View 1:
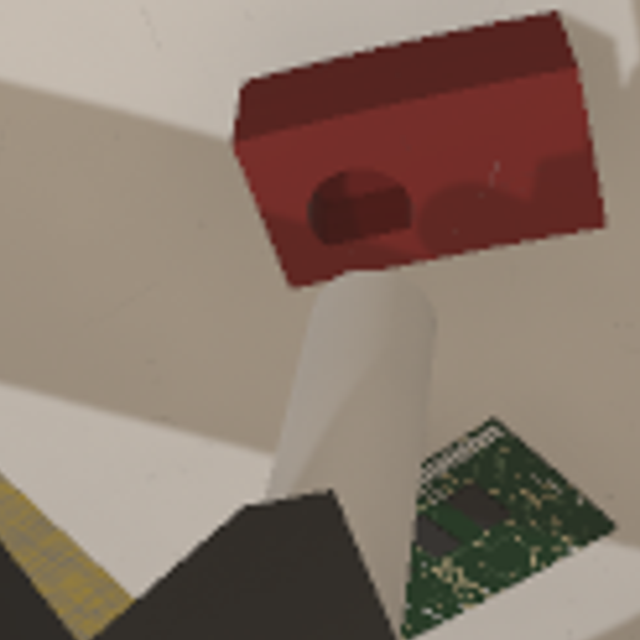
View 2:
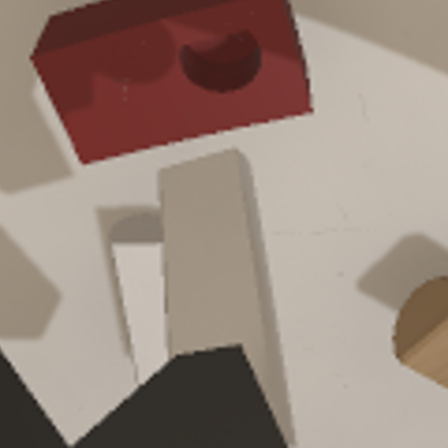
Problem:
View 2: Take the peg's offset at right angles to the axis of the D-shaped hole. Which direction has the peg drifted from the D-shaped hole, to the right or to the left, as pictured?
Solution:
It has drifted to the left.

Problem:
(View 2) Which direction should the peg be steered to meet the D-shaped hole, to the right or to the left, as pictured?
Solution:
It should be steered to the right.

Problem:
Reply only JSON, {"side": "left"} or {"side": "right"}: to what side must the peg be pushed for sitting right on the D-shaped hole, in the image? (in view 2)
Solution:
{"side": "right"}

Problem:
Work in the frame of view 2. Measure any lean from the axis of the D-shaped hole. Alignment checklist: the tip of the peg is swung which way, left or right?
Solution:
left

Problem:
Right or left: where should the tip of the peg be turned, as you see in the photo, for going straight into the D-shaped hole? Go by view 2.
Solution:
right

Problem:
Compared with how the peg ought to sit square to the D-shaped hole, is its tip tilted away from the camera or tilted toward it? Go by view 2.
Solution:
Toward it

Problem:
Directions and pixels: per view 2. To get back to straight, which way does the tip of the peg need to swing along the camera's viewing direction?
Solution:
Away from the camera

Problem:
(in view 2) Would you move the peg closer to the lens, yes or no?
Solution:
Yes
